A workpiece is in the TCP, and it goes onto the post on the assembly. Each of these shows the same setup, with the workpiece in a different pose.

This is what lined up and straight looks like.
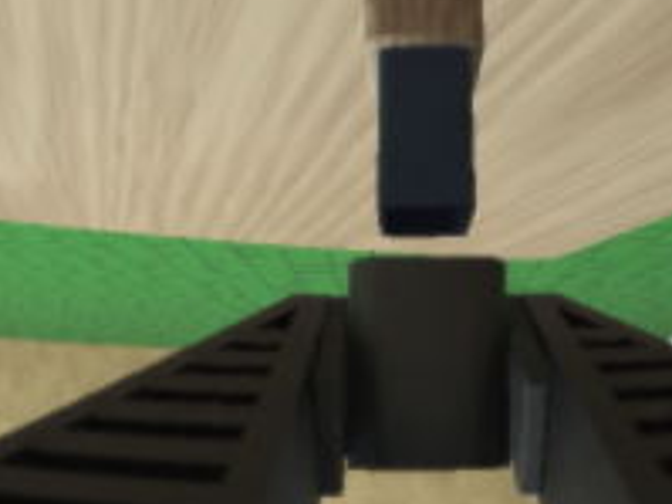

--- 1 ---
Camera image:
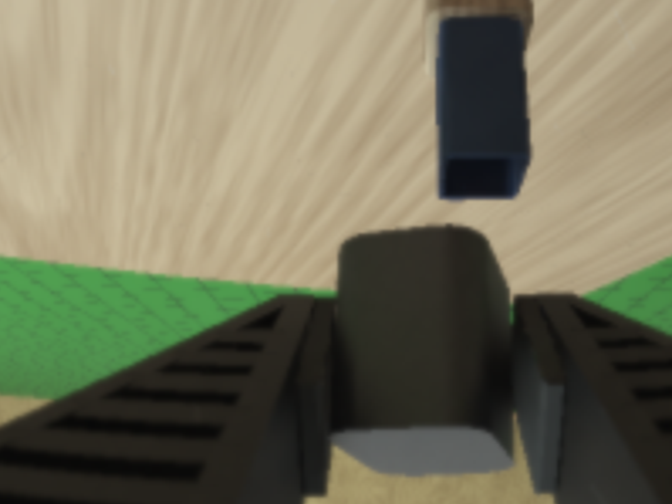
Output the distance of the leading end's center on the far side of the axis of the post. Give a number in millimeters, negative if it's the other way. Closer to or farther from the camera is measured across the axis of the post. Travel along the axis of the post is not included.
-4
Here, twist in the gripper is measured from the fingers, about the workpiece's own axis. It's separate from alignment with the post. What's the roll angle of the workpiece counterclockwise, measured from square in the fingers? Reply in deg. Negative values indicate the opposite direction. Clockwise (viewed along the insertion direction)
16
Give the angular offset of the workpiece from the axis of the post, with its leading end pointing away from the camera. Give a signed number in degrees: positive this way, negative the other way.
10
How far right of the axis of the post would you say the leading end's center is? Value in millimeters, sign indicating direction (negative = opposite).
-7
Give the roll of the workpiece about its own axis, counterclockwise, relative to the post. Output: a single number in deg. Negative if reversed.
16
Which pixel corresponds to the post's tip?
(482, 178)

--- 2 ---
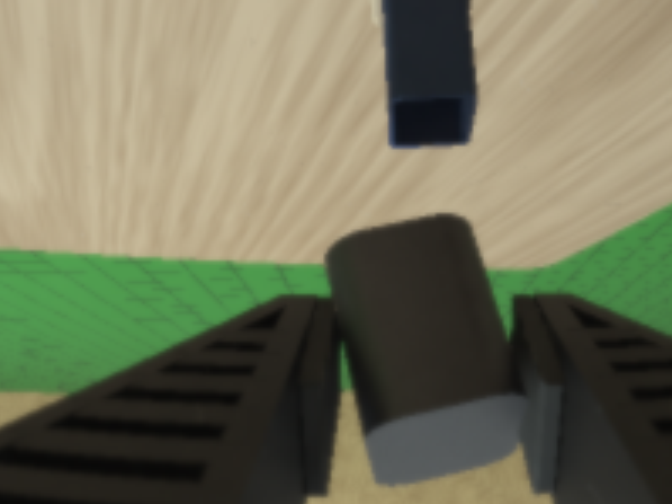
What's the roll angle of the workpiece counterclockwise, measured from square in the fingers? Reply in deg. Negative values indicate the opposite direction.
3
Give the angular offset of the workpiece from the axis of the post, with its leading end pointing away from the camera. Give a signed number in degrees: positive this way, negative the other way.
17
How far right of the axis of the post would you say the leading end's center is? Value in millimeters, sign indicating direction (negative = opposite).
-5
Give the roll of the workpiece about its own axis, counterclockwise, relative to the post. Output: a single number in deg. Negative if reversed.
0
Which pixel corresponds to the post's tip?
(431, 123)

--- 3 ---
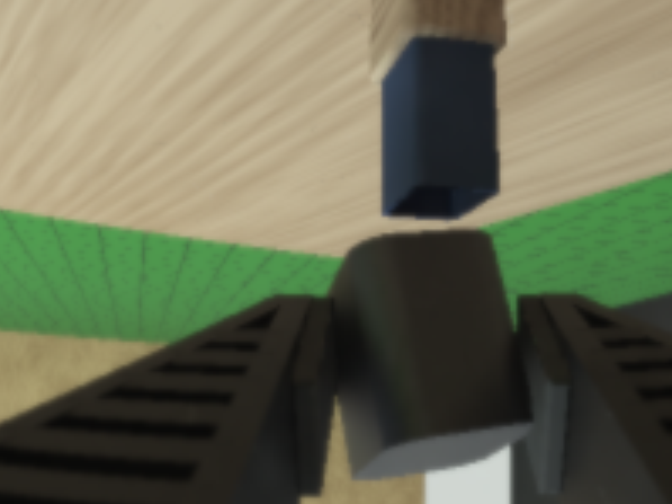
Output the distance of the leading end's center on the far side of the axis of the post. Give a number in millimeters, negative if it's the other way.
-4
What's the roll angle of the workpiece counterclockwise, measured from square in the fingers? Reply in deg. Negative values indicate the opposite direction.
-15
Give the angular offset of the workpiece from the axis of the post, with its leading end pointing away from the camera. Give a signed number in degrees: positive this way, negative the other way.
12
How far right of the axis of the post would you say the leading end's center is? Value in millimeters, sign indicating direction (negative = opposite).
-4
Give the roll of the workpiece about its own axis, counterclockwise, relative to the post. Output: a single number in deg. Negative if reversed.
0
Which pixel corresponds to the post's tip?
(437, 204)

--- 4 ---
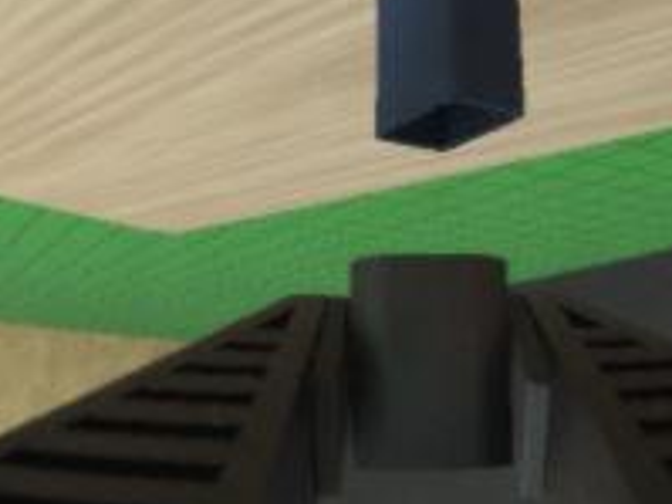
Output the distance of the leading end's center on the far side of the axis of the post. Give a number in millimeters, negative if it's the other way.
4
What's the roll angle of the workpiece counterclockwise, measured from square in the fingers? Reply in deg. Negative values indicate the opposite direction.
-3
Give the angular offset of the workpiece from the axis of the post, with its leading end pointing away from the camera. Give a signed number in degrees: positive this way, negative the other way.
0
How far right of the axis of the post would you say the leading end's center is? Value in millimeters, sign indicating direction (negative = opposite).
-3
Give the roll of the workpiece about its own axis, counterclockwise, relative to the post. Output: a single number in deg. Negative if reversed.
29
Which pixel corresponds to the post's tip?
(448, 127)

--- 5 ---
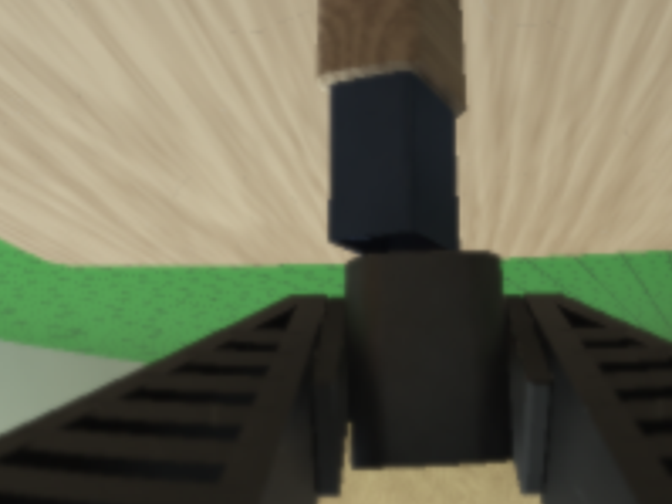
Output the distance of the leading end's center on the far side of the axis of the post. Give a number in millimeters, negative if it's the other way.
-1
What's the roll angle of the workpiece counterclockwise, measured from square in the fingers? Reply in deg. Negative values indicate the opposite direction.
0
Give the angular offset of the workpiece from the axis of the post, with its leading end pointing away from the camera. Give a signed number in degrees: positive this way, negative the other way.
1
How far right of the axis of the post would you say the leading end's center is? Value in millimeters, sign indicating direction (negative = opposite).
3
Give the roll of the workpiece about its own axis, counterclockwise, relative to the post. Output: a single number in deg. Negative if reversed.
-22
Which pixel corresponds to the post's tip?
(397, 249)

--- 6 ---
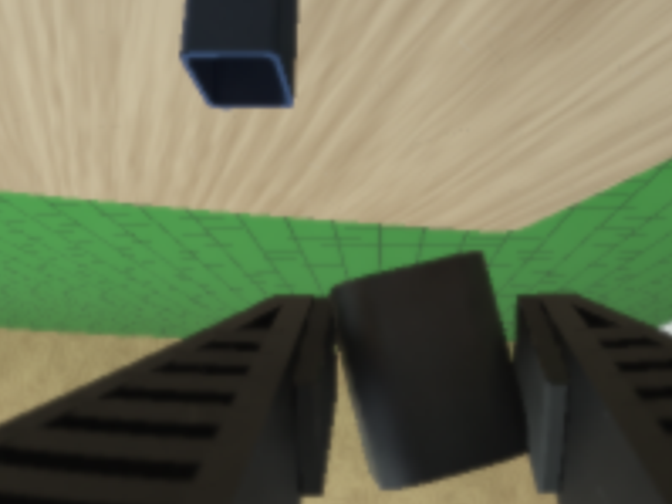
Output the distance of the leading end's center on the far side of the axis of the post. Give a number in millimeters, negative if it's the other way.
6
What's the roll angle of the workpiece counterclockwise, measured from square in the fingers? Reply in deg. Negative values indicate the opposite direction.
-7
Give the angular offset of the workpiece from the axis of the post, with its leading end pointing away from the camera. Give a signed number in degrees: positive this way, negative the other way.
-3
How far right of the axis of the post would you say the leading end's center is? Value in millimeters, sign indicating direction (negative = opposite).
19
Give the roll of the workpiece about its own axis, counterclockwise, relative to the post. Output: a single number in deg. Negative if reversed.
-6
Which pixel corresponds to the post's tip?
(240, 82)

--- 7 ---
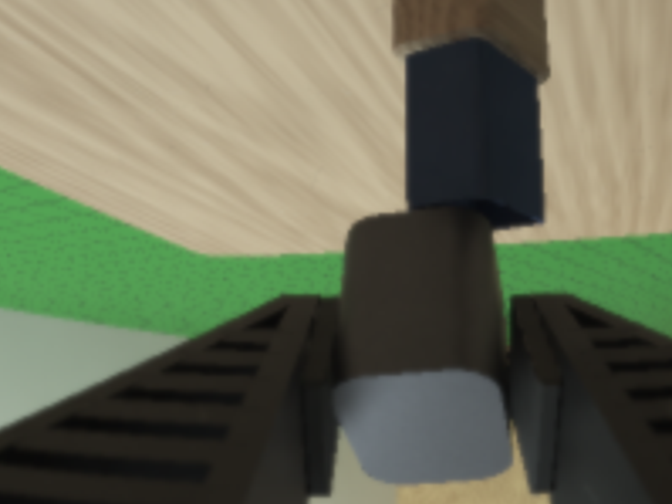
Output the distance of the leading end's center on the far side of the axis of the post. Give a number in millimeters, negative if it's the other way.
4
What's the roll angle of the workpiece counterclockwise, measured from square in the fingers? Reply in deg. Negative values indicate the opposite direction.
11
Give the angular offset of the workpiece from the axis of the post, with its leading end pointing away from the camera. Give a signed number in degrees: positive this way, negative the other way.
31
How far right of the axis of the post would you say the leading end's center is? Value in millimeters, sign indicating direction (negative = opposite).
-6
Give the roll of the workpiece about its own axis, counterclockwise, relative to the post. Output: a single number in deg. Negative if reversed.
-21
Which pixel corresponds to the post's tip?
(478, 216)
